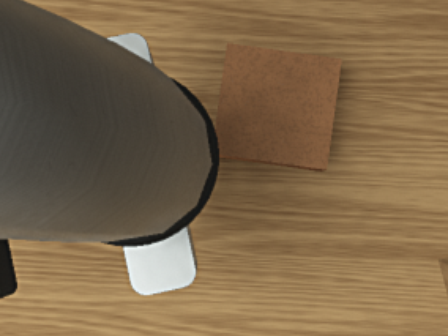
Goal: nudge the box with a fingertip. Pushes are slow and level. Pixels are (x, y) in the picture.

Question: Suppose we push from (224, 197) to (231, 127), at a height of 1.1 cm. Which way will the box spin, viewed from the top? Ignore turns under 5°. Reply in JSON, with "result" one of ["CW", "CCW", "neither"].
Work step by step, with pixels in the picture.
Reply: In the picture, it goes mostly up.
The center of mass is at (275, 108).
The push's line passes left of the center of mass.
Pushing up, left of the center of mass, turns it clockwise.
Answer: {"result": "CW"}
